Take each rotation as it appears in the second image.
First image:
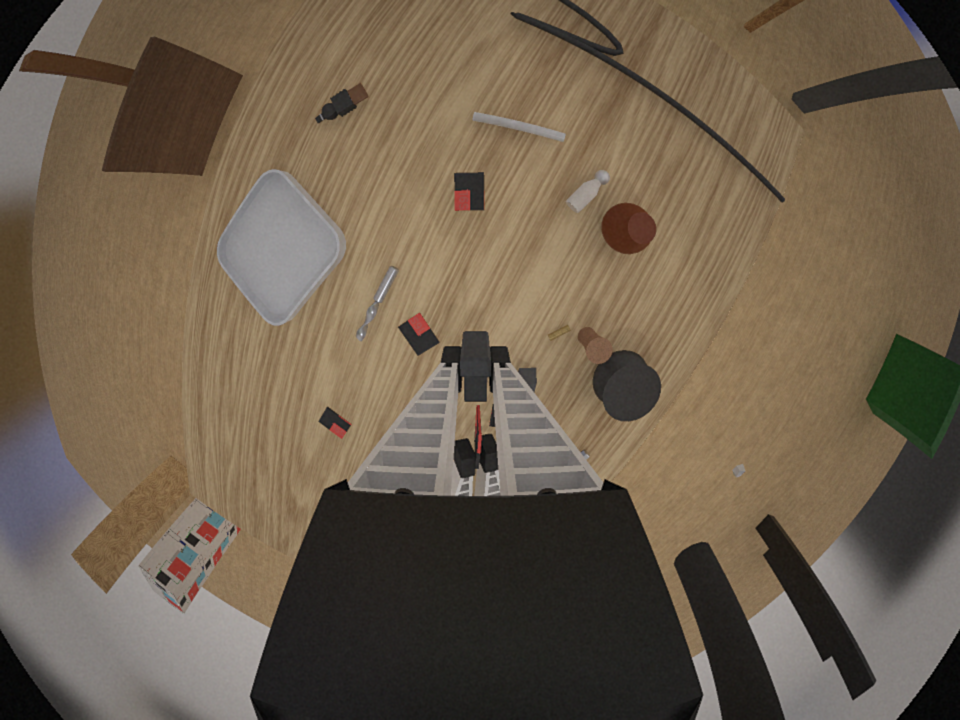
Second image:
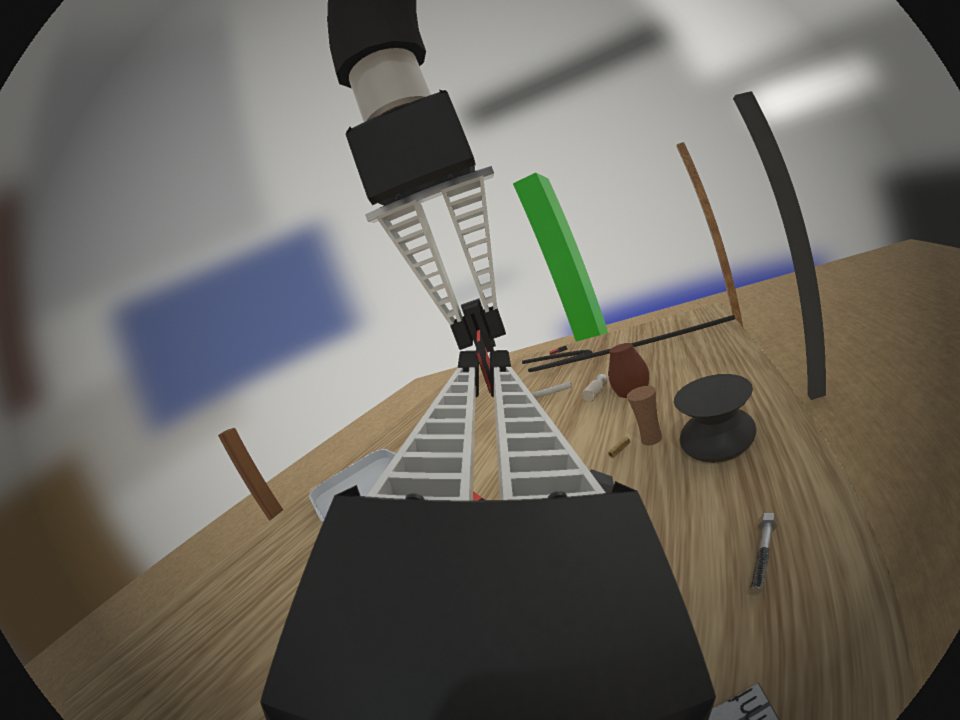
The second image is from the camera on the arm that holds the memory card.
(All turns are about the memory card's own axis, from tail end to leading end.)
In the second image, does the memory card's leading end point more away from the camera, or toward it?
Away

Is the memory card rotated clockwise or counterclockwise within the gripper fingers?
Counterclockwise

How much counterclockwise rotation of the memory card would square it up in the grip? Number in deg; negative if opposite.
-16
